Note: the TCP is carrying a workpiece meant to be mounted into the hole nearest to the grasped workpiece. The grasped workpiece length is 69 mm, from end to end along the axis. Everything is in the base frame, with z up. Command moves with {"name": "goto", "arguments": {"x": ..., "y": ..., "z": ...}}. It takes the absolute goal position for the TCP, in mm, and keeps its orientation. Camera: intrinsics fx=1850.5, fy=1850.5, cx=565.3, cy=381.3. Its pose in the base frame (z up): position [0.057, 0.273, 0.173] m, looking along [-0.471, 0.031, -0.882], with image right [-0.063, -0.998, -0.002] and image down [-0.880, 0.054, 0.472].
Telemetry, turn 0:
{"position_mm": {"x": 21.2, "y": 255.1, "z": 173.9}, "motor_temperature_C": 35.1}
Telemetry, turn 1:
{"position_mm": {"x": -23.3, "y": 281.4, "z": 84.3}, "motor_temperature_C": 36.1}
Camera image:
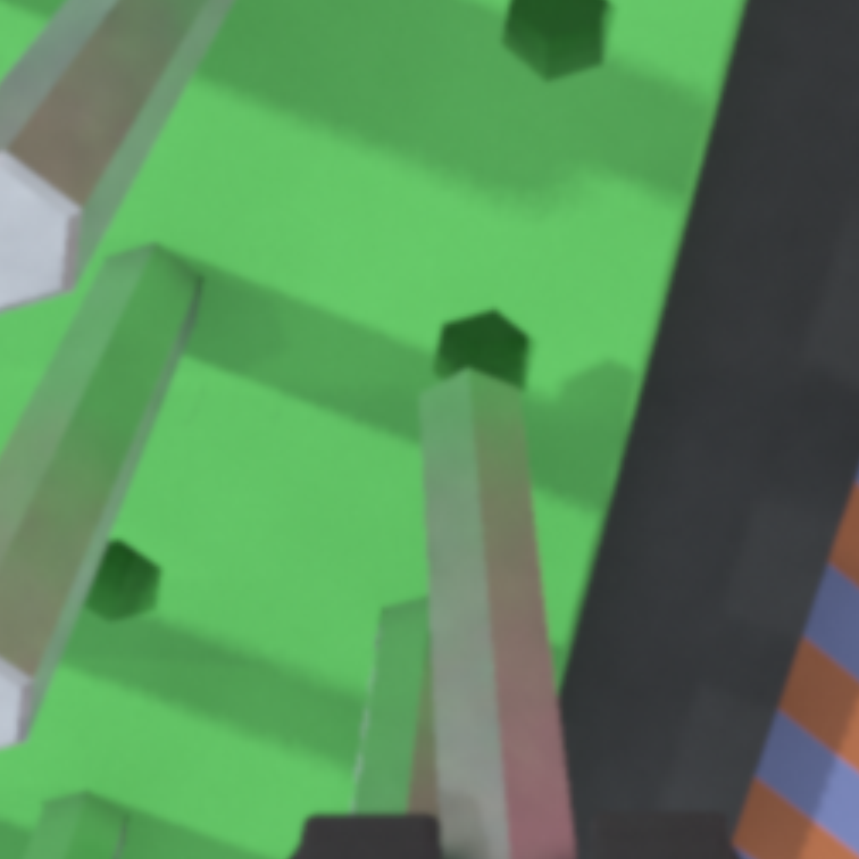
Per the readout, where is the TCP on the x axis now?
-23.3 mm

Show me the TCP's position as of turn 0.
{"x": 21.2, "y": 255.1, "z": 173.9}
